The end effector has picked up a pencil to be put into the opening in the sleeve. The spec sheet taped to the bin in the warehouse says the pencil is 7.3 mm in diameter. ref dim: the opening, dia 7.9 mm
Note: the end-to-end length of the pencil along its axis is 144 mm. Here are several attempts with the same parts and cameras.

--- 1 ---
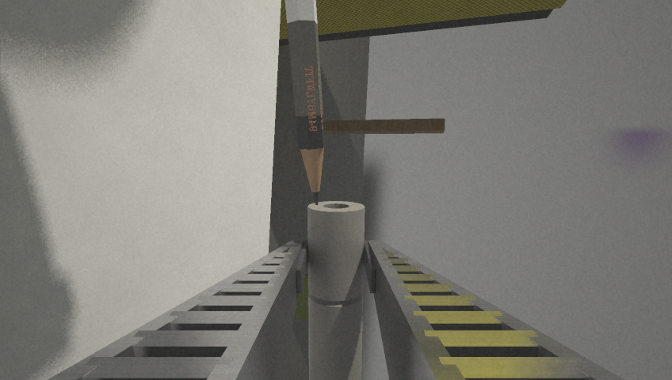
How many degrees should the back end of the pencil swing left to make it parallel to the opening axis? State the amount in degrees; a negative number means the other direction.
-4
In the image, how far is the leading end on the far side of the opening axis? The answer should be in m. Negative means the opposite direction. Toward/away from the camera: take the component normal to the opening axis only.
-0.007
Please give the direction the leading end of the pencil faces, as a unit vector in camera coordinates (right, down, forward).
[0.05, 0.96, 0.29]
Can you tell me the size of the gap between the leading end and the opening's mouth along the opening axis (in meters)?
0.002 m

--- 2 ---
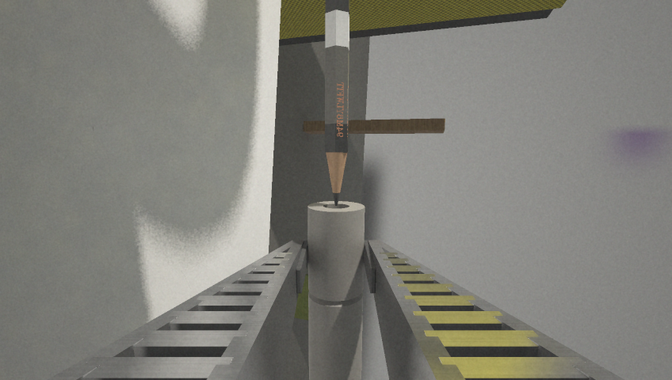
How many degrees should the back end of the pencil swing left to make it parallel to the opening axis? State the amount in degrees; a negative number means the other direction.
0
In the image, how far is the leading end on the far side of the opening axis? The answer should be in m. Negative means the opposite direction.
0.000
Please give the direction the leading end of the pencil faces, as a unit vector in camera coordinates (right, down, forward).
[-0.01, 0.99, 0.14]
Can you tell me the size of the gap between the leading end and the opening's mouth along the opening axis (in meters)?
0.000 m

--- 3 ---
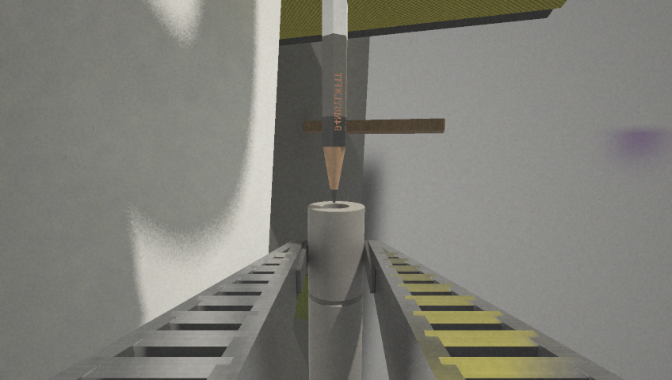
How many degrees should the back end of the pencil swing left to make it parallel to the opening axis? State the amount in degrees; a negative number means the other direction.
0
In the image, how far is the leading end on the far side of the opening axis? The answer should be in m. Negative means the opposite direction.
-0.004
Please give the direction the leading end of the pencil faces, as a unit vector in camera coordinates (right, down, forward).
[-0.01, 0.99, 0.14]
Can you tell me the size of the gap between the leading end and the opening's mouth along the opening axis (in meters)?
0.002 m

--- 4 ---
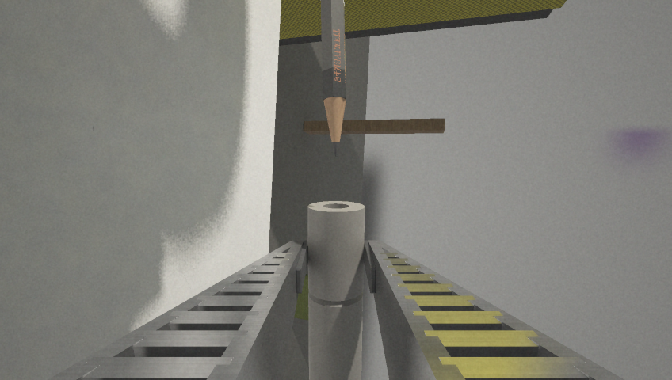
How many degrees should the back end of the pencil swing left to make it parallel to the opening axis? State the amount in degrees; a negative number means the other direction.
-2
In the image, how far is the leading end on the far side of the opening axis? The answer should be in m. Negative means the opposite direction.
-0.004
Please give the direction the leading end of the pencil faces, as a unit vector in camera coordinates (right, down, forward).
[0.02, 1.00, -0.05]
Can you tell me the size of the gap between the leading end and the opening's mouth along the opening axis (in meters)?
0.015 m

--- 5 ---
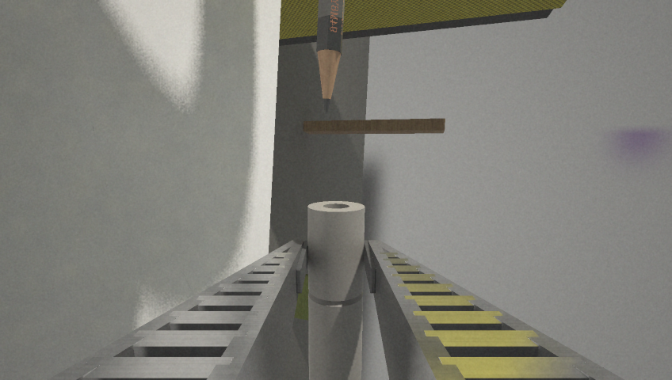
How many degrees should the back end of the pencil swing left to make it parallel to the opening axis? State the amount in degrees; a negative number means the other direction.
3
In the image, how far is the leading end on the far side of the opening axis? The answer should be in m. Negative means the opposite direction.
-0.003
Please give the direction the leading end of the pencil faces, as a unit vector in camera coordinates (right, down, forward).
[-0.06, 0.98, 0.17]
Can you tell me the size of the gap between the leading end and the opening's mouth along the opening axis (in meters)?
0.027 m

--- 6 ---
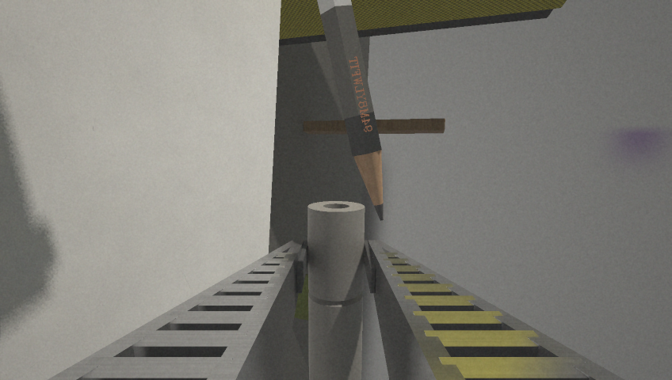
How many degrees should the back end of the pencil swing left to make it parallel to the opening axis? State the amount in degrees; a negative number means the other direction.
-13
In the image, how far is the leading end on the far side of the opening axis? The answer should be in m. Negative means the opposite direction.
-0.020
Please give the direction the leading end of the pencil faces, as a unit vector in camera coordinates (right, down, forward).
[0.23, 0.95, 0.19]
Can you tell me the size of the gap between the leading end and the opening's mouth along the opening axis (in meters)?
0.001 m

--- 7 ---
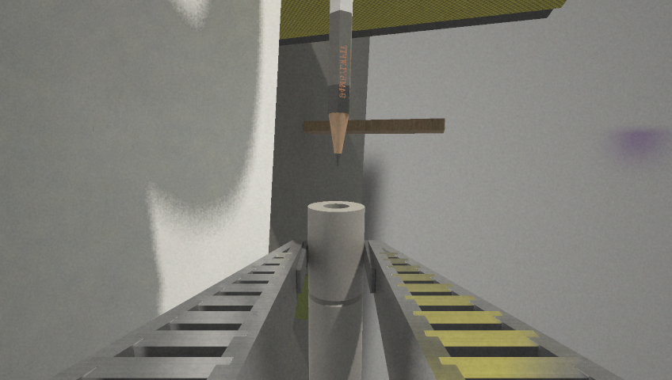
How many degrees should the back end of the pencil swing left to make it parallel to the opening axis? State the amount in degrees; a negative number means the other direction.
1
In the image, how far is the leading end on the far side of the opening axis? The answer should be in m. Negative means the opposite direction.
0.004
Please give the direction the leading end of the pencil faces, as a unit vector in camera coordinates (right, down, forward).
[-0.02, 1.00, 0.09]
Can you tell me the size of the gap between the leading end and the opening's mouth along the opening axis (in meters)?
0.012 m

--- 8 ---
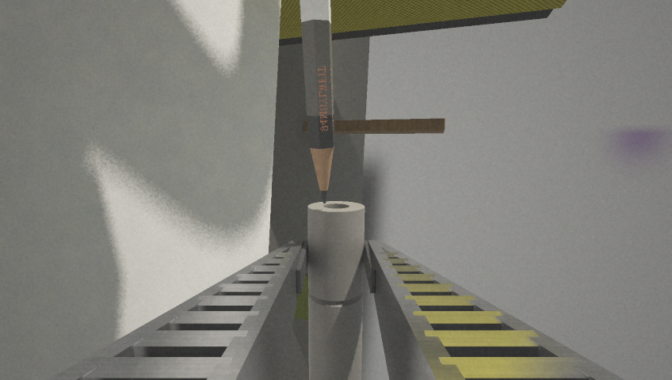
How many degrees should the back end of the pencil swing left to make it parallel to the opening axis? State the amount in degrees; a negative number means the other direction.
-2
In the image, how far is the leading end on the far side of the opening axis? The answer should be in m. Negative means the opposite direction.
-0.006
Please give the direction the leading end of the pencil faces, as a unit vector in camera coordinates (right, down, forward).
[0.03, 0.95, 0.31]
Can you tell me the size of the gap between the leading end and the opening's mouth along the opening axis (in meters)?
0.002 m
